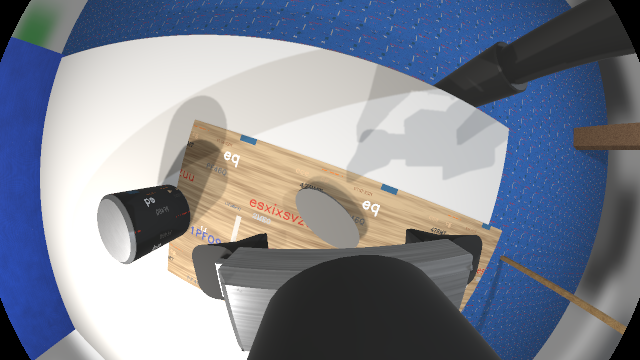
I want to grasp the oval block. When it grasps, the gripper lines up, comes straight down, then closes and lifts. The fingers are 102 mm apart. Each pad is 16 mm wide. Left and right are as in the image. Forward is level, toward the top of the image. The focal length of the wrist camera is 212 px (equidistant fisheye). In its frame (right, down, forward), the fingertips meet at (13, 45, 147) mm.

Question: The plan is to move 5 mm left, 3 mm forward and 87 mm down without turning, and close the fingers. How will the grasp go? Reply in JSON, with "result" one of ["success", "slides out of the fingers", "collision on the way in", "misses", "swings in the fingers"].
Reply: {"result": "success"}
